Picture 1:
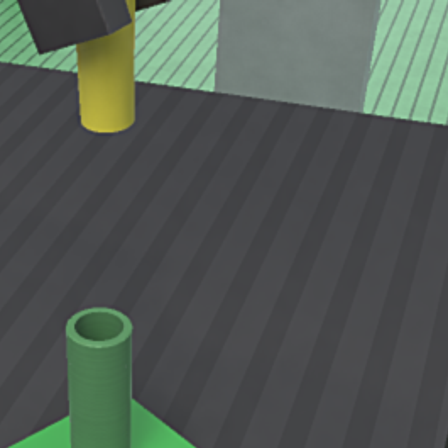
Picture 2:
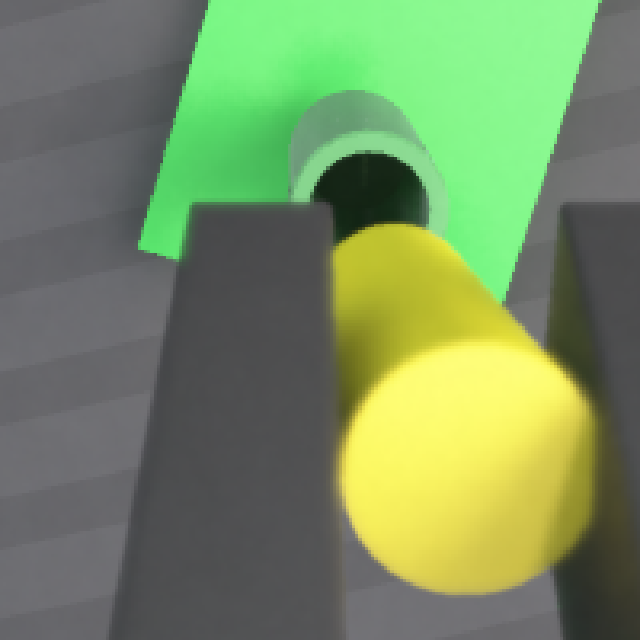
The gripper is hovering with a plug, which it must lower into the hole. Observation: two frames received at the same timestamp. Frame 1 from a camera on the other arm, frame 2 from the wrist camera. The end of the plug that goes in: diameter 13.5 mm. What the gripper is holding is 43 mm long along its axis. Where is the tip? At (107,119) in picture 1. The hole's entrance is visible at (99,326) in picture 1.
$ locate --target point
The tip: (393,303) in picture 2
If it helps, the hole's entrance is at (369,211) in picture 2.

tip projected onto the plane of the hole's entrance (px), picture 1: (108,328)

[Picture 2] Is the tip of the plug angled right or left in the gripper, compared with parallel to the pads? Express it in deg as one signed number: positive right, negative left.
-3

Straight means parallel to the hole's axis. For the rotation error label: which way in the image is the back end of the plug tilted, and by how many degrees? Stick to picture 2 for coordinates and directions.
Right, 3°

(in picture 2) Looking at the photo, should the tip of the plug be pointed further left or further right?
It should be pointed further right.

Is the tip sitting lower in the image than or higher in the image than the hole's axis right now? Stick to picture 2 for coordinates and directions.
higher

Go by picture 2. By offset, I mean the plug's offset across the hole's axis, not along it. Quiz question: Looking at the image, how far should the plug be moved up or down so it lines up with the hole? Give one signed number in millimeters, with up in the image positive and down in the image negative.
-2.8 mm

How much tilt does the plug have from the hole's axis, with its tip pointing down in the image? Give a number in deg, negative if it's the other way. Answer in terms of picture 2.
0
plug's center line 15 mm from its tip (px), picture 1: (105,58)
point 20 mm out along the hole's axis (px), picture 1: (98,265)
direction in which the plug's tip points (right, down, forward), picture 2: [-0.04, -0.18, 0.98]
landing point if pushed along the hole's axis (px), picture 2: (362,187)
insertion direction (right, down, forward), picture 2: [0.00, -0.18, 0.98]
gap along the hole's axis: 61.4 mm
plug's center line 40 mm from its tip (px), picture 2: (465,454)
